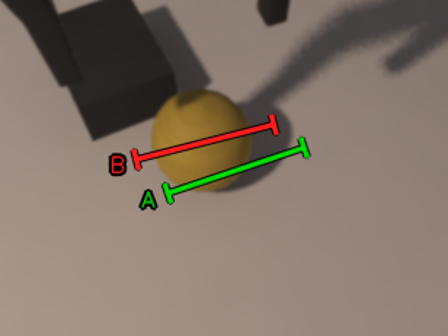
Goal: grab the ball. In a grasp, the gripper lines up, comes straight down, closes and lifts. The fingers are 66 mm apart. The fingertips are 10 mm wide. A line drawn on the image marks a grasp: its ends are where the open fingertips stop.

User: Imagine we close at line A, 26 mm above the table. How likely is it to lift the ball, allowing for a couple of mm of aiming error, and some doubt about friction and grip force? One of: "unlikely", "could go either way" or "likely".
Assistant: unlikely
